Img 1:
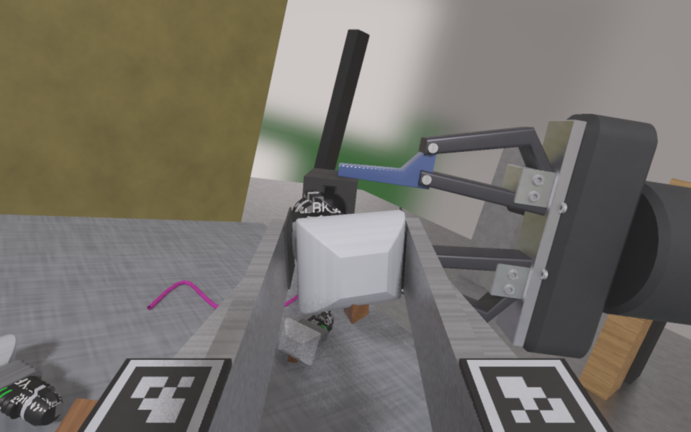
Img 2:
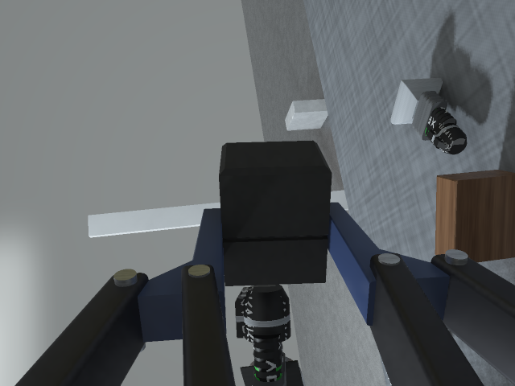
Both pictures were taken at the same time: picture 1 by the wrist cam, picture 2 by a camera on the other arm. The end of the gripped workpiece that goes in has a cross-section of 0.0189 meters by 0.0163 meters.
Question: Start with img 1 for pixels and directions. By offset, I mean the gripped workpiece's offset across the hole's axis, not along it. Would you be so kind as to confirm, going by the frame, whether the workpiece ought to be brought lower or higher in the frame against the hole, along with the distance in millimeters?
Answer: Lower, 2.8 mm
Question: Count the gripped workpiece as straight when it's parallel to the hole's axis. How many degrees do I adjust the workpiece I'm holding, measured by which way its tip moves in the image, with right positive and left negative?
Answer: 22°
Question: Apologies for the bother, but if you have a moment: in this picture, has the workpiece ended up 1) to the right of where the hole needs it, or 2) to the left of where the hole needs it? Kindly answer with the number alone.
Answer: 2
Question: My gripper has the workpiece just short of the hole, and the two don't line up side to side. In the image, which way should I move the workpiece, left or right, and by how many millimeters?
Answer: Right, 6.9 mm
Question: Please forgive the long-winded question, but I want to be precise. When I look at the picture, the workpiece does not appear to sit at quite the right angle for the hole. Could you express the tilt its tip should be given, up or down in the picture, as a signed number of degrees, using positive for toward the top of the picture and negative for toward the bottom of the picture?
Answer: -4°
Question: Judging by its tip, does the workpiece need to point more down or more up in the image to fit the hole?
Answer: down
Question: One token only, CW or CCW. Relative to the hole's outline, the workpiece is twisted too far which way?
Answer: CCW
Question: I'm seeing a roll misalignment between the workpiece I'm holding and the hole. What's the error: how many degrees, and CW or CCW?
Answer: 6° CCW
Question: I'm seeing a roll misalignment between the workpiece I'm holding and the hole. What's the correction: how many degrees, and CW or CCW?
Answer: 6° CW
